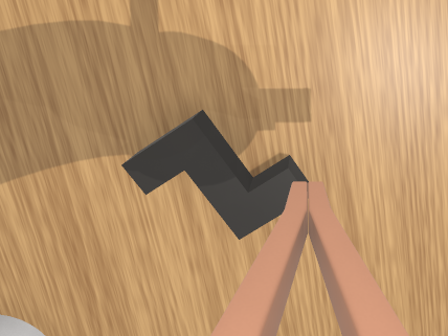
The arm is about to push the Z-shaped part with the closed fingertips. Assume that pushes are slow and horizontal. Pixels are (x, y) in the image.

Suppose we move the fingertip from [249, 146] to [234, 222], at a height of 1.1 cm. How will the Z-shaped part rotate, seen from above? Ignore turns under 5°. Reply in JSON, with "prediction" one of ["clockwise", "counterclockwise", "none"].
{"prediction": "clockwise"}
